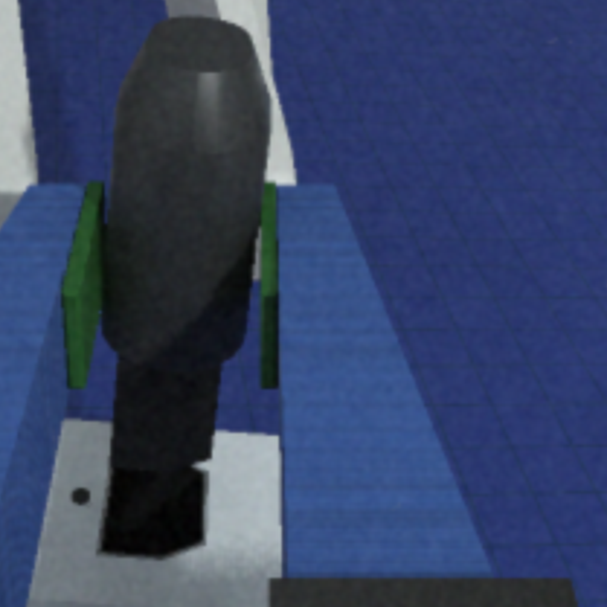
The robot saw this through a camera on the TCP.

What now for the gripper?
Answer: It's lined up and straight, so guide it straight in.
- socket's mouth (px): (155, 503)
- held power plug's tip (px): (164, 423)
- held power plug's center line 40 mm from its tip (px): (198, 63)
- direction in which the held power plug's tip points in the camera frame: [-0.11, 0.92, 0.39]
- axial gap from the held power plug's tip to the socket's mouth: 10 mm
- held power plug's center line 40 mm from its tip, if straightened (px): (198, 63)
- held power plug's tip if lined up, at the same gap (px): (163, 423)
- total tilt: 0°
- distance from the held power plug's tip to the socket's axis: 0 mm
